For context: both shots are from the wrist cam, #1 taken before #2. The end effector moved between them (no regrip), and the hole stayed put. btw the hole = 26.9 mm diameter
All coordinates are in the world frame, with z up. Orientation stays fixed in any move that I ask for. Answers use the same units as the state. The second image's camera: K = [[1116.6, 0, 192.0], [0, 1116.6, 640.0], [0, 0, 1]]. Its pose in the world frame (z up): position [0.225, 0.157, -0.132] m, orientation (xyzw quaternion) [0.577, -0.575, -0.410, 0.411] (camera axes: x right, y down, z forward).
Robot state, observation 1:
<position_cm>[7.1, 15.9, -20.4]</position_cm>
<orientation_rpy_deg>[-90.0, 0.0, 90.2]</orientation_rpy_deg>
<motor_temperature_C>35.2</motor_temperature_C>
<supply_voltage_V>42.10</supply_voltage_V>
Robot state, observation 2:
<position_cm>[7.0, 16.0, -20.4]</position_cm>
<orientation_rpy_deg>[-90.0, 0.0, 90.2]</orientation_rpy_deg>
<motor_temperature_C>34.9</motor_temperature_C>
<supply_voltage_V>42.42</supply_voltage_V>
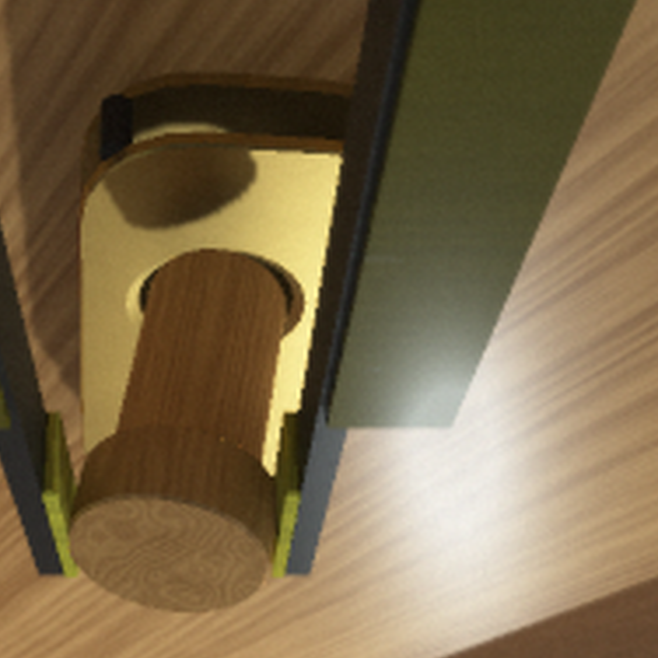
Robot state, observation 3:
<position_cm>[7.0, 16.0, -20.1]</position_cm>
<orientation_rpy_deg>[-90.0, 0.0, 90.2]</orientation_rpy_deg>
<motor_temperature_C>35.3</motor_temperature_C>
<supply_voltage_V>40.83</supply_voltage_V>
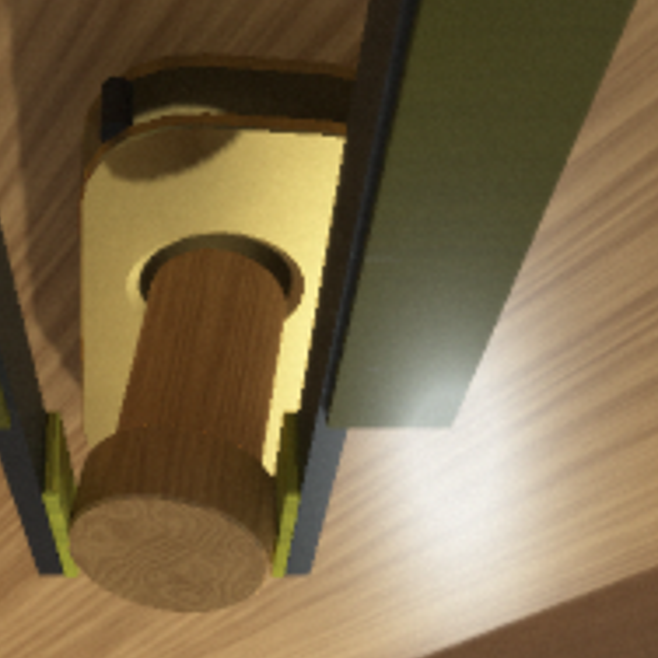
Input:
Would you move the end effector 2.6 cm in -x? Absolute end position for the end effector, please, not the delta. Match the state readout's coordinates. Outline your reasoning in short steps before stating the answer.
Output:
Now at [7.0, 16.0, -20.1]
Move by [-2.6, 0.0, 0.0]
x: 7.0 - 2.6 = 4.4
y: 16.0 + 0.0 = 16.0
z: -20.1 + 0.0 = -20.1
Answer: [4.4, 16.0, -20.1]

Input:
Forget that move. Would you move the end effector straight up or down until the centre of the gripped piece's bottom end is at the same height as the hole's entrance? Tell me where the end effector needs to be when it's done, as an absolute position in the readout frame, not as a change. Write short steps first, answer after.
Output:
Now at [7.0, 16.0, -20.1]
Move by [0.0, 0.0, -1.1]
x: 7.0 + 0.0 = 7.0
y: 16.0 + 0.0 = 16.0
z: -20.1 - 1.1 = -21.2
Answer: [7.0, 16.0, -21.2]

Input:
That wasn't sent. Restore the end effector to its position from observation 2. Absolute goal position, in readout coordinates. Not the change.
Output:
[7.0, 16.0, -20.4]

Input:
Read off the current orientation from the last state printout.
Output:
[-90.0, 0.0, 90.2]
